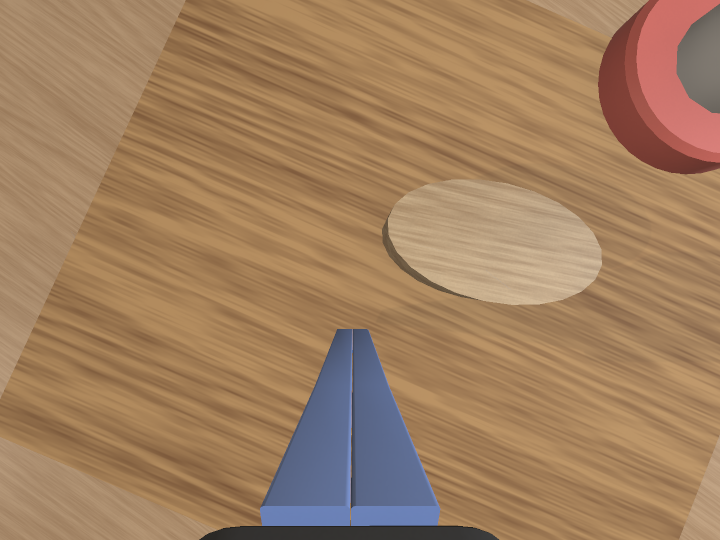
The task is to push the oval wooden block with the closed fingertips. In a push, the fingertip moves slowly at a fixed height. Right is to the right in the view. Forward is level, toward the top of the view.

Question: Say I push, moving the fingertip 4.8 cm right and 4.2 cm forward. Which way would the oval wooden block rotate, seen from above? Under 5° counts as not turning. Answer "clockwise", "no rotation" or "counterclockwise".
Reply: clockwise

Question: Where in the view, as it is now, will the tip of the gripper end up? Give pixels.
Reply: [456, 240]
